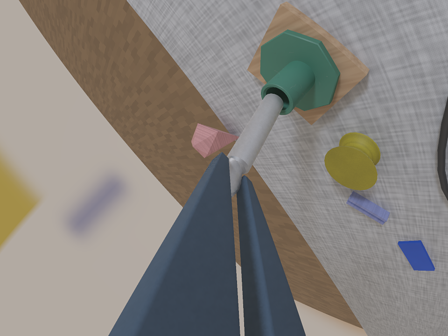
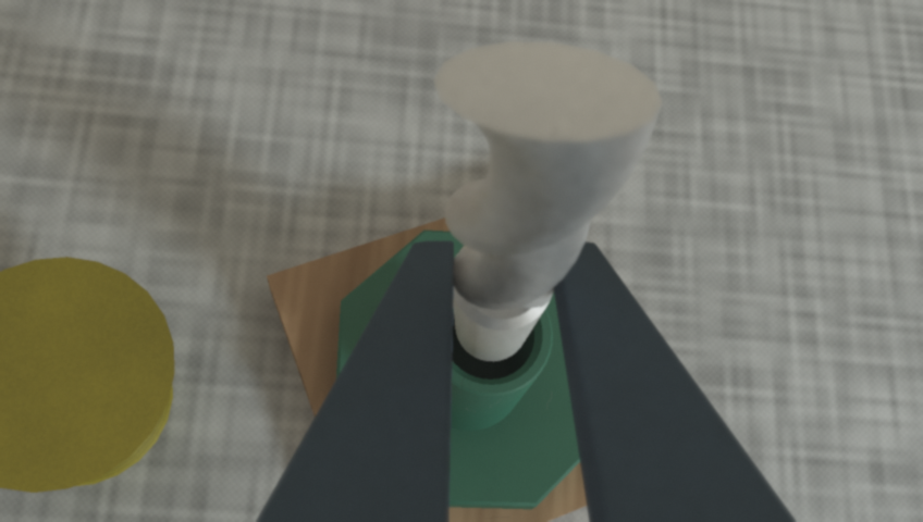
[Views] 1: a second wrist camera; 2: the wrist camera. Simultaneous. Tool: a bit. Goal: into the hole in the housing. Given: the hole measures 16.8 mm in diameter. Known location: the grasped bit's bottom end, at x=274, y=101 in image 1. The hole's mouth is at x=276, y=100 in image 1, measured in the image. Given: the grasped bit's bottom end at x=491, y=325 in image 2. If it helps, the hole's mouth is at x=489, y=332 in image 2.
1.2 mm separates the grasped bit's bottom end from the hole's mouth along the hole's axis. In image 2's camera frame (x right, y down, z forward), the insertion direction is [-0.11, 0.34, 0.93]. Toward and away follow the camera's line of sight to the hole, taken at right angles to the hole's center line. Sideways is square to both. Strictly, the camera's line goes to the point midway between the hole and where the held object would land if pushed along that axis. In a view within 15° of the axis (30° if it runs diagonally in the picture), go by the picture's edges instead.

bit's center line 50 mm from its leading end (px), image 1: x=241, y=158
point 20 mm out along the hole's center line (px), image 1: x=258, y=118
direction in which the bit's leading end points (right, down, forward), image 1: [0.45, -0.73, 0.50]
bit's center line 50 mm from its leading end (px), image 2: x=501, y=284
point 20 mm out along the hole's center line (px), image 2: x=506, y=297
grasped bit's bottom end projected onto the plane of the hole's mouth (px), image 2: x=490, y=327
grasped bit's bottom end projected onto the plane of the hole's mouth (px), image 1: x=275, y=100
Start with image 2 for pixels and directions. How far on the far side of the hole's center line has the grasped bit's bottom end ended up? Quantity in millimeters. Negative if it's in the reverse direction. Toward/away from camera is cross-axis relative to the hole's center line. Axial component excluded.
0.8
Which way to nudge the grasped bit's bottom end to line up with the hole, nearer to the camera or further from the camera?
nearer
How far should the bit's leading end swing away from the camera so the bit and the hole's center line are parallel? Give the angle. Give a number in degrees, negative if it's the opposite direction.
-12
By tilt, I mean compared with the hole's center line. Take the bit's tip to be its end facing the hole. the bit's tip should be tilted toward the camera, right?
yes
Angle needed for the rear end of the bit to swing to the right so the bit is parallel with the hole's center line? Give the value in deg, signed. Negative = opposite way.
1
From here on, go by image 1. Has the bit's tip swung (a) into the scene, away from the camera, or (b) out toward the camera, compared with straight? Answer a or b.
a
